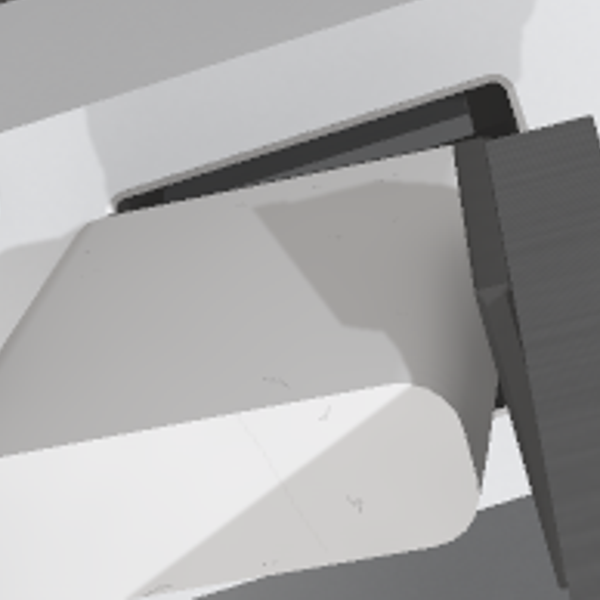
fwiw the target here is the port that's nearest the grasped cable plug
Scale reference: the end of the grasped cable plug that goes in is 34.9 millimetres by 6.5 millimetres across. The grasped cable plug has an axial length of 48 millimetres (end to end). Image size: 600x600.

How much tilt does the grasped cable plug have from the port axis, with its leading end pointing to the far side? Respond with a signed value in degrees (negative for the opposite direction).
6
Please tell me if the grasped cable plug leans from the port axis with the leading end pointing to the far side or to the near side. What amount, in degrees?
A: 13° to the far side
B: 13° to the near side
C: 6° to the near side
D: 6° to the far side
D
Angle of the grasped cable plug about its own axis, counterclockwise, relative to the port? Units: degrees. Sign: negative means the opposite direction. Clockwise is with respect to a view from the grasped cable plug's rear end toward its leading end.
-3
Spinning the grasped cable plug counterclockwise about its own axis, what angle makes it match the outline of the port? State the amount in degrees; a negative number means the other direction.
3
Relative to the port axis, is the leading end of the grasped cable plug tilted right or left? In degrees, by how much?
10° right
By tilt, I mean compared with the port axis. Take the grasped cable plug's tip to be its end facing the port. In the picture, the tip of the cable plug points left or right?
right
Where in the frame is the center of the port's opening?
(319, 176)
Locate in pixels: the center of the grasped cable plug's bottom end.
(303, 211)
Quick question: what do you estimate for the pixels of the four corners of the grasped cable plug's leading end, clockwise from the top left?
(99, 215), (494, 133), (513, 206), (120, 285)
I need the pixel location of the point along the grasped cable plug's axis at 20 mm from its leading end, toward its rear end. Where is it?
(262, 313)
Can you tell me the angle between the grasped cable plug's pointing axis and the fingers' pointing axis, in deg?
11
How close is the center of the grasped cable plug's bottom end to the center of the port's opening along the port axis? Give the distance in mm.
5.1 mm
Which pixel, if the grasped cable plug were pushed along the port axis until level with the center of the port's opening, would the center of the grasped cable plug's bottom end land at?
(301, 183)
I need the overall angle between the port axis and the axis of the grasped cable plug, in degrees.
12
